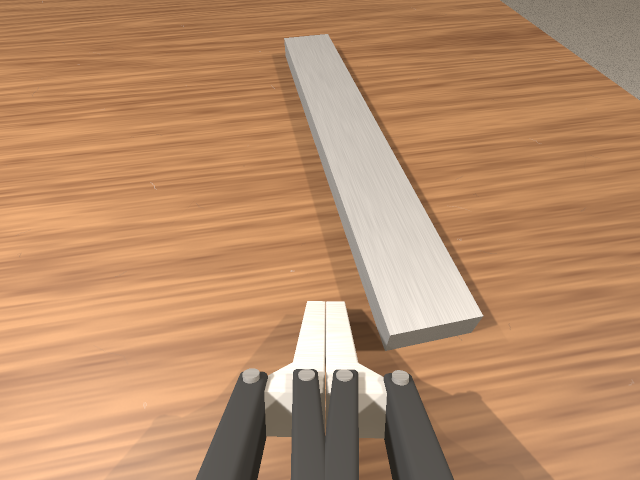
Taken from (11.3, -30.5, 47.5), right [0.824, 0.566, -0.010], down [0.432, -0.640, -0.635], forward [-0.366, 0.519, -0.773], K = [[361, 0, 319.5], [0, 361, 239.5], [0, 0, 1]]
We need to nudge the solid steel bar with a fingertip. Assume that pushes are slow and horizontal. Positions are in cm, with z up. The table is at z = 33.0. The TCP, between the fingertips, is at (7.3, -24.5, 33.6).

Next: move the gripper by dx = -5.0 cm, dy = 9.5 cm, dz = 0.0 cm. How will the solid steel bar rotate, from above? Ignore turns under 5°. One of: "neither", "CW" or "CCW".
CCW

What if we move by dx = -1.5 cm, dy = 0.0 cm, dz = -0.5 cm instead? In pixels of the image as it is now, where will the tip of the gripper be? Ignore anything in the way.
(298, 305)

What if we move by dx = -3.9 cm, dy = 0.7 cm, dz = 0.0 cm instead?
(264, 263)
